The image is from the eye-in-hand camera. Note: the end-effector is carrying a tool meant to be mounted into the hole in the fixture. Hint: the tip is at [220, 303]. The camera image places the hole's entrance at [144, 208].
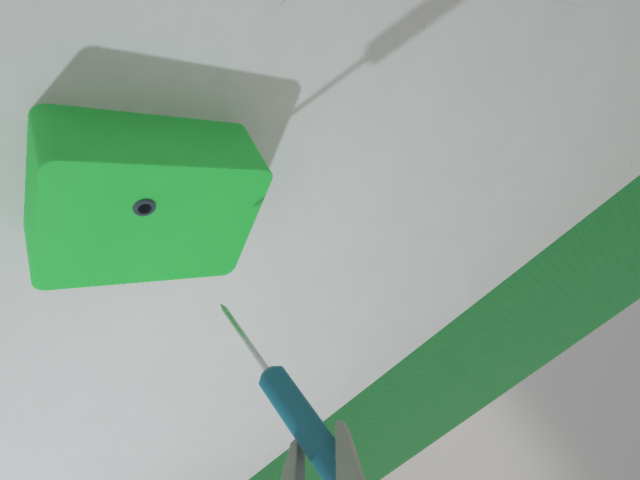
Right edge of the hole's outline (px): [151, 206]
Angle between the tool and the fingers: 41 degrees
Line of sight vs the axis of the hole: 45 degrees
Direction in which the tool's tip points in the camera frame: [-0.57, -0.59, 0.57]
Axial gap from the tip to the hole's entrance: 31 mm
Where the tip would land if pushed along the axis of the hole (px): [198, 248]
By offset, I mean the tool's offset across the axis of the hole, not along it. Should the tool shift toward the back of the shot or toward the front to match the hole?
Toward the front
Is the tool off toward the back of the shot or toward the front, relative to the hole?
Toward the back
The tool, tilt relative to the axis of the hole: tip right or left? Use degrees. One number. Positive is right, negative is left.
-10
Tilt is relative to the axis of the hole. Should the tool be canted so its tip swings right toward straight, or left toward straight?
Right
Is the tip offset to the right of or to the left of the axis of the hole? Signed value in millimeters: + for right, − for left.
+14
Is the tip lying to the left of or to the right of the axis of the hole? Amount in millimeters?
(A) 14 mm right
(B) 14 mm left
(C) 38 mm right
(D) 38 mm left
A
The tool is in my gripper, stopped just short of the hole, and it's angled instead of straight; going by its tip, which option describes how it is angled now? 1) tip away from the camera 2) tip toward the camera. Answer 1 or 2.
1
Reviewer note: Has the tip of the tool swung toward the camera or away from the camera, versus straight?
The tip has swung 5° away from the camera.
